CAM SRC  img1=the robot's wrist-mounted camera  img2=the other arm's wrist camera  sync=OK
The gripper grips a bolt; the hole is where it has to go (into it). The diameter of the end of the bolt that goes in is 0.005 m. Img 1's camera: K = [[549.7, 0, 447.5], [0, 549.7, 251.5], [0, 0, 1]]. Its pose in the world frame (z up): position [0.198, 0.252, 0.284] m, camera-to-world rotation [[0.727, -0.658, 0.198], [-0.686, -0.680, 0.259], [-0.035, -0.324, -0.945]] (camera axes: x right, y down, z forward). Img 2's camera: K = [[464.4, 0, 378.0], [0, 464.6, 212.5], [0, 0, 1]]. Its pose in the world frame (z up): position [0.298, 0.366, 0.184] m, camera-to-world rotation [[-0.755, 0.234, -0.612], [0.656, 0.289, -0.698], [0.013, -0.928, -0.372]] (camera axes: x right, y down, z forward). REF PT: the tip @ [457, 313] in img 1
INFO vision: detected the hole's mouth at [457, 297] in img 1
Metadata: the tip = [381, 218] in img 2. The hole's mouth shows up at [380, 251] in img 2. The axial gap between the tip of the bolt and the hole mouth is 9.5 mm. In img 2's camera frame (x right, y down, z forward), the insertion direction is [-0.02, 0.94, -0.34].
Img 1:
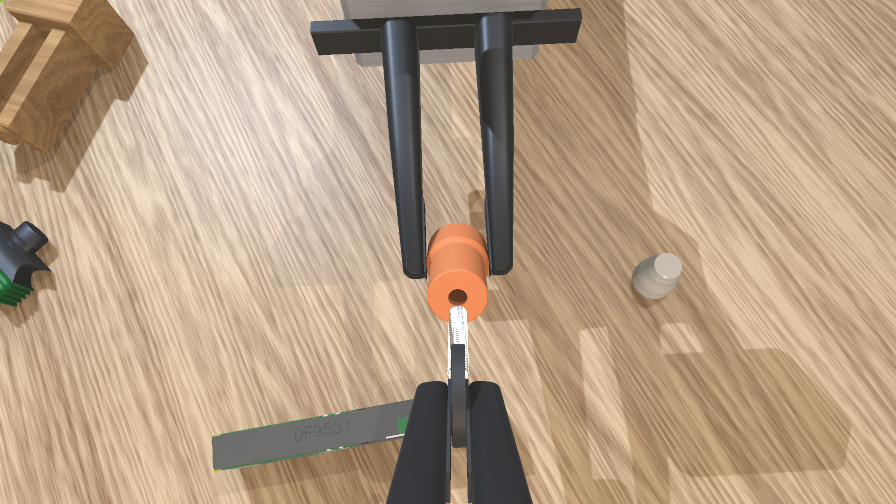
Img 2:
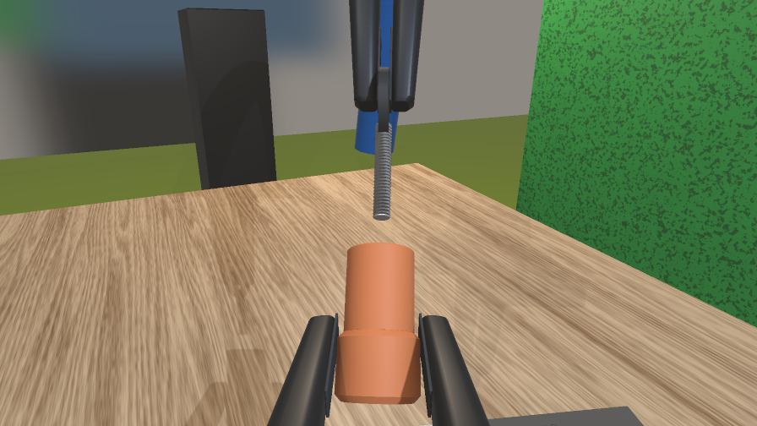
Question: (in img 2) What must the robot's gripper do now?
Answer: It's lined up and straight, so slide it straight in.
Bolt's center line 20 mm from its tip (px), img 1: [458, 353]
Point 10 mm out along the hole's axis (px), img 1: [457, 314]
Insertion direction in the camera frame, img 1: [0.01, -0.38, 0.92]
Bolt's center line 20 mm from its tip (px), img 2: [383, 152]
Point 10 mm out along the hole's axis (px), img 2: [381, 216]
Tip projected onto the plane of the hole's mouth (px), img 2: [380, 251]
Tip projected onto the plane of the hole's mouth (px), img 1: [457, 297]
